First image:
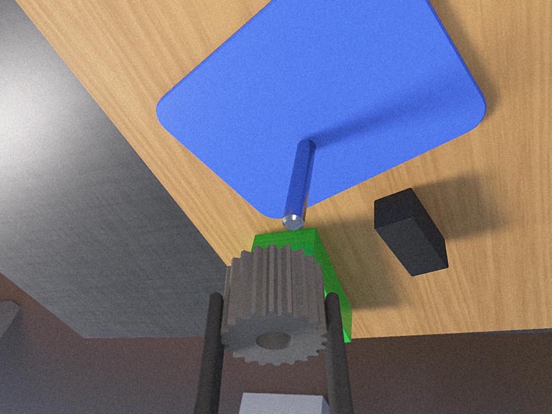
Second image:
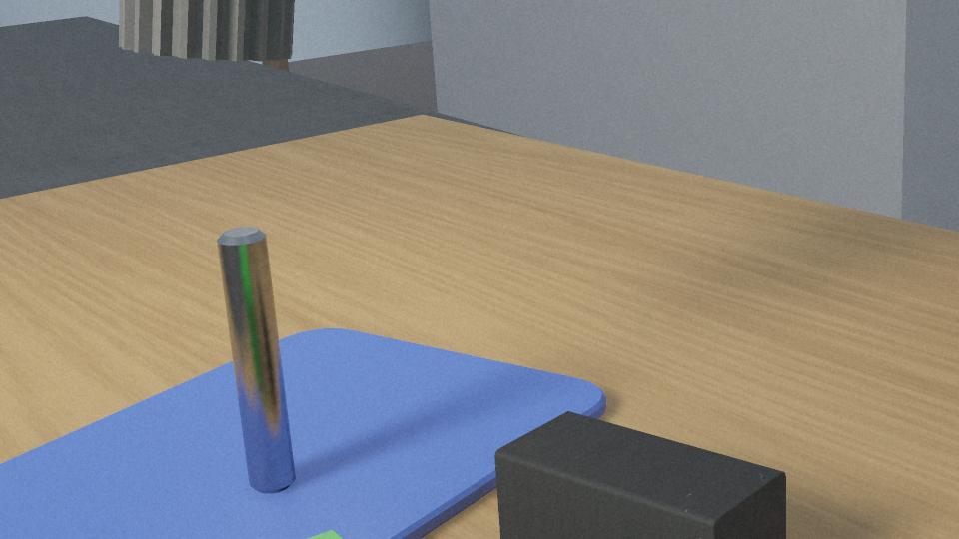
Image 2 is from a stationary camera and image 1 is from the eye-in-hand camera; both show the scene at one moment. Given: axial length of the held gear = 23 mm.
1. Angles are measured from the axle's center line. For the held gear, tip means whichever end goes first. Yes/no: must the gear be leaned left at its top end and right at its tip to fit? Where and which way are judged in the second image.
yes
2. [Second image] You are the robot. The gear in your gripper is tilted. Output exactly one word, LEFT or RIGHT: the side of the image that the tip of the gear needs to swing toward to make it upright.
RIGHT
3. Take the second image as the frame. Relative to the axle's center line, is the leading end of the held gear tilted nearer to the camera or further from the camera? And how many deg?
2° nearer
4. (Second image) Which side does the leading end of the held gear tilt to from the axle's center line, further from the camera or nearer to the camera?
nearer
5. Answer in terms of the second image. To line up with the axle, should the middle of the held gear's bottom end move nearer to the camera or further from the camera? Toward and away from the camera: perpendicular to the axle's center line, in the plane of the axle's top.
nearer
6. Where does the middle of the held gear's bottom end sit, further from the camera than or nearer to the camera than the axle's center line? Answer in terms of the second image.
further
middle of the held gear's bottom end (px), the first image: (274, 274)
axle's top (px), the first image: (292, 224)
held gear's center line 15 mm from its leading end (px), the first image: (274, 315)
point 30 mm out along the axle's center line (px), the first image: (281, 289)
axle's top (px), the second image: (240, 231)
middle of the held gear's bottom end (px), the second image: (206, 51)
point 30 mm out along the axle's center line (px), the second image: (219, 67)
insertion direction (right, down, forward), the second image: [0.07, 0.95, 0.30]
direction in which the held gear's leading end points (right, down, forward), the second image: [-0.08, 0.97, 0.24]
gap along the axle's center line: 31.6 mm
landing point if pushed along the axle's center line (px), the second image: (228, 218)
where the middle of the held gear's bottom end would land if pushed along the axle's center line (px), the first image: (288, 205)
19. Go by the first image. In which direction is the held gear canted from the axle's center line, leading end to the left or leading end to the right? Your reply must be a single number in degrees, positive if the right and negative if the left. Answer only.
-9
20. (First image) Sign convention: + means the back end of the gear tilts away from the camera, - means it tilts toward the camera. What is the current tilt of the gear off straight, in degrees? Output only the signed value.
-3
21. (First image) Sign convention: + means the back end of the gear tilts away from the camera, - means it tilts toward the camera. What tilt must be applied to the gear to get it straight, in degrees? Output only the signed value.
+3
